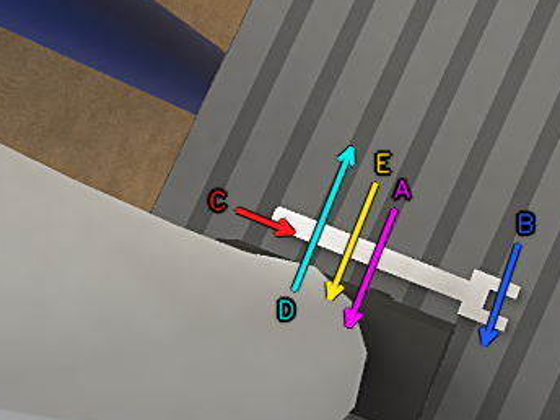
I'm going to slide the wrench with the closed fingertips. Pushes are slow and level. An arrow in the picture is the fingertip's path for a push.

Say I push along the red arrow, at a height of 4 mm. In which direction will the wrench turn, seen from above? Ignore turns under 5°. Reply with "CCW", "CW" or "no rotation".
no rotation
